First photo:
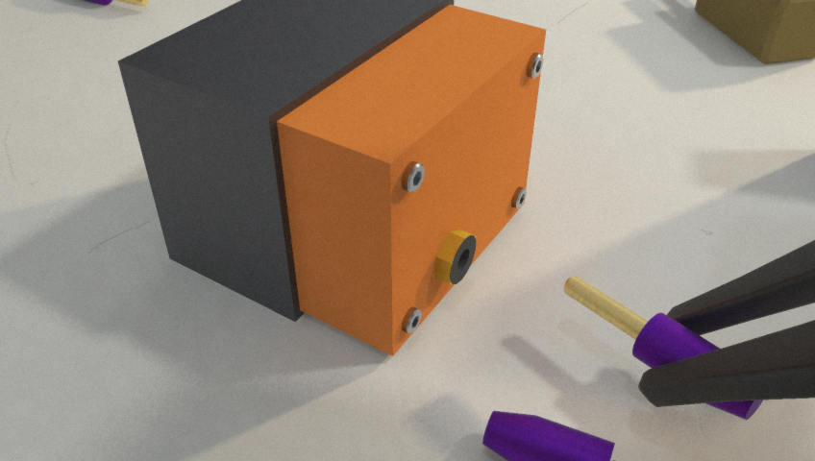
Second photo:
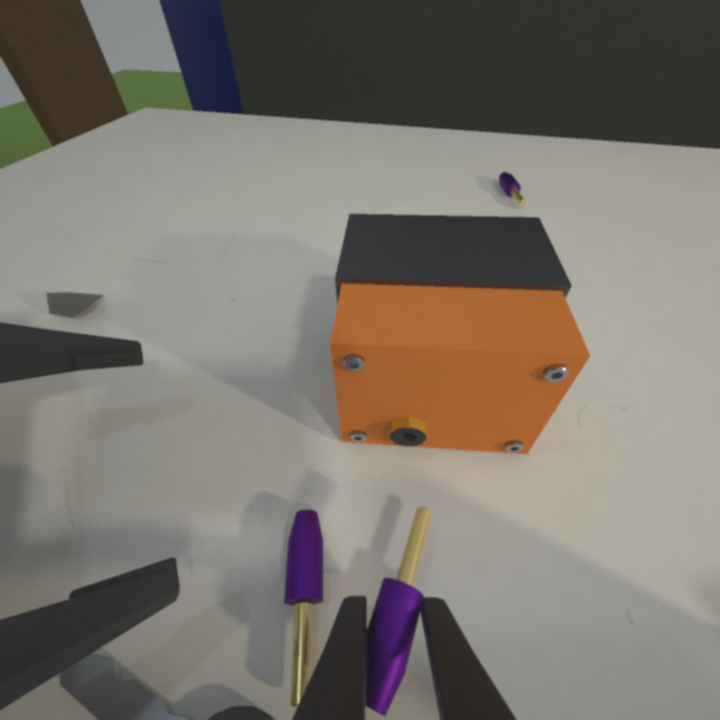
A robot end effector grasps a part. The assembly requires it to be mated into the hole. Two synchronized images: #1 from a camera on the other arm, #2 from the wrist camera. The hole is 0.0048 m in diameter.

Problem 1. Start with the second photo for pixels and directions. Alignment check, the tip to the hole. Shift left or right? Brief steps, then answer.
Tip at (424, 509), hole at (407, 437)
Gap along the axis ≈ 20.4 mm
Pushed straight in, it lands at (422, 436)
Its miss has a component of 14.9 px right
Scale that way ≈ 3.57 px/mm
Offset = 14.9 / 3.57 = 4.2 mm
Final answer: left
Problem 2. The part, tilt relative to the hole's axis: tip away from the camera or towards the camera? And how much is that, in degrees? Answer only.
away, 3 degrees
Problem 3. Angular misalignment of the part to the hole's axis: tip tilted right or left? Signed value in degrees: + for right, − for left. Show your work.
Tip at (424, 509)
30 mm back along its center line: (384, 653)
If it were straight, that would be at (429, 667)
The difference has a component of 44.4 px left
At about 5.25 px/mm, that's 44.4 / 5.25 = 8.5 mm
Its back end leans asin(8.5 / 30) = 16° that way, so its tip points right
Final answer: 16
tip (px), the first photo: (568, 283)
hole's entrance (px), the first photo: (463, 259)
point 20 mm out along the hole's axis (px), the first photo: (556, 298)
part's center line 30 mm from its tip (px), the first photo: (709, 374)
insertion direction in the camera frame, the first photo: [-0.84, -0.35, 0.41]
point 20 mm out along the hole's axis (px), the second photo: (407, 507)
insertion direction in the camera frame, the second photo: [0.09, -0.74, 0.67]
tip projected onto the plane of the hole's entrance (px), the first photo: (473, 244)
